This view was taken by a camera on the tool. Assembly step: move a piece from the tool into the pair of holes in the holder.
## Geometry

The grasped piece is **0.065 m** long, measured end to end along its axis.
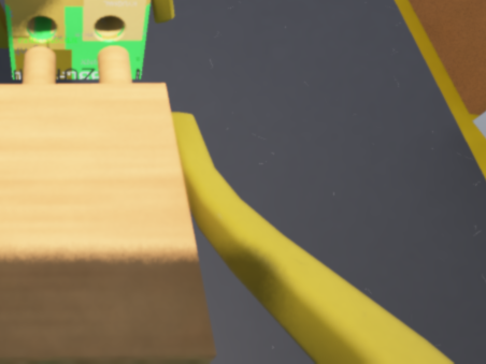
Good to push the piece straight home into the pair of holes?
No. Tilt the piece's back end 6 deg nearer to the camera, pivoting on its tip. Then push it straight in.
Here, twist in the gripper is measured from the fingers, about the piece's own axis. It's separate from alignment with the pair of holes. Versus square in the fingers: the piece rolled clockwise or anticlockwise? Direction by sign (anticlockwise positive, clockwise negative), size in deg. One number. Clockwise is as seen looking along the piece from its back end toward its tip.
0
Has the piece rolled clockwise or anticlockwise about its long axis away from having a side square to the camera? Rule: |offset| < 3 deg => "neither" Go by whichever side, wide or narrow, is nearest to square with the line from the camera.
neither
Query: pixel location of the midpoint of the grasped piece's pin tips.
(76, 55)
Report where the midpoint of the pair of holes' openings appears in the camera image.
(75, 29)
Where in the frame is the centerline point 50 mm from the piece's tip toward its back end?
(82, 267)
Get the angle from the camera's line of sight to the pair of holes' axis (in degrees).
38 deg
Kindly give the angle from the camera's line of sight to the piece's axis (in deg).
47 deg
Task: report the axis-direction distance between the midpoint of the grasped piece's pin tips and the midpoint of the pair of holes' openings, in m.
0.011 m
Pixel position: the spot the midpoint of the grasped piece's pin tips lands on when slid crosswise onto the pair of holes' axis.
(76, 55)
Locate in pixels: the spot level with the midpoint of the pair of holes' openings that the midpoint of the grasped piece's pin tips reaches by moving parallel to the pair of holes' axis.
(75, 28)
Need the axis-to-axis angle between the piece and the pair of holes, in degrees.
6 deg
